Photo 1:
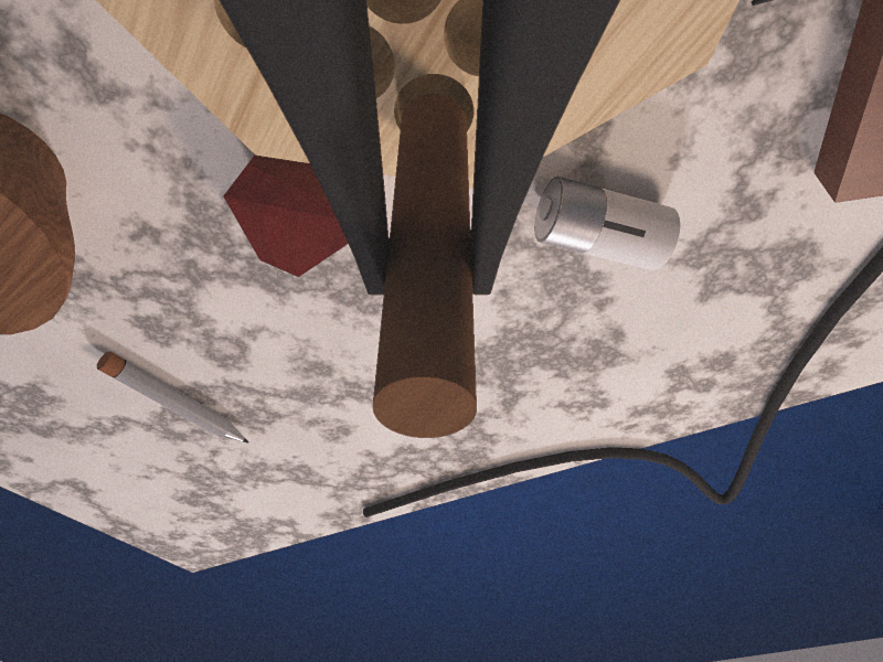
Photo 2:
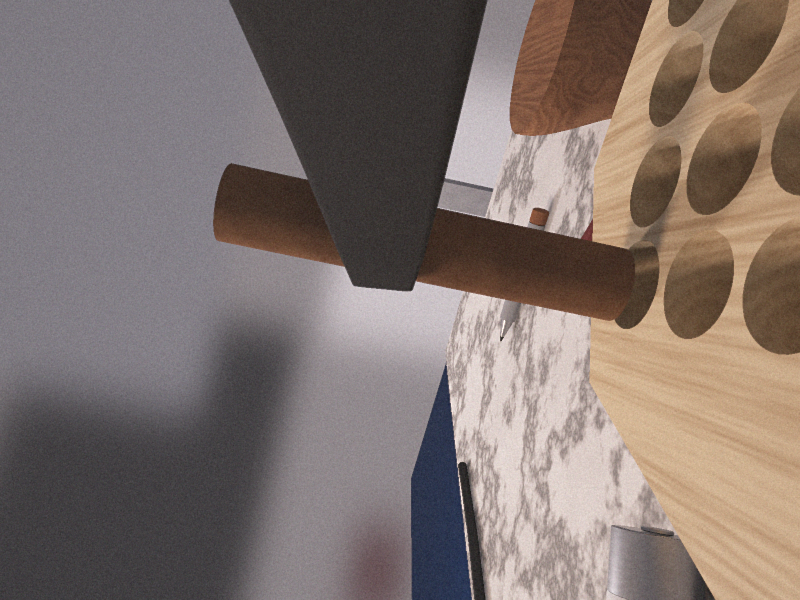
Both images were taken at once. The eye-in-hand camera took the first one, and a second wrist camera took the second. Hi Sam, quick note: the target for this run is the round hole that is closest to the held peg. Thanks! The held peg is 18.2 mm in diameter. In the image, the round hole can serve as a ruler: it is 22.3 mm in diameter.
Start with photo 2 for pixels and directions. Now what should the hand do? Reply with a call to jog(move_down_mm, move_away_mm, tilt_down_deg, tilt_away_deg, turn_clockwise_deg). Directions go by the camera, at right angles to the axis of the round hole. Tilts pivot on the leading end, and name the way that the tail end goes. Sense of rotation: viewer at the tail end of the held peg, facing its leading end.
jog(-0.9, -1.2, 0, 0, 0)
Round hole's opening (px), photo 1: (434, 112)
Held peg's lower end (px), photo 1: (433, 124)
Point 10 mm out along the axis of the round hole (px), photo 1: (433, 131)
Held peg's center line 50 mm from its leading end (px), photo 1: (430, 240)
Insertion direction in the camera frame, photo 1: [0.00, -0.74, 0.67]
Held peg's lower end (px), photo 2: (615, 284)
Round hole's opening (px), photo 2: (633, 284)
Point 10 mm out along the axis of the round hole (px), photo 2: (594, 276)
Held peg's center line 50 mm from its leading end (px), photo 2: (417, 243)
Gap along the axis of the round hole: 3.9 mm
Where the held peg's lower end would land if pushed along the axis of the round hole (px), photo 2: (630, 287)
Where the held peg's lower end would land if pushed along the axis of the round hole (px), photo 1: (433, 117)
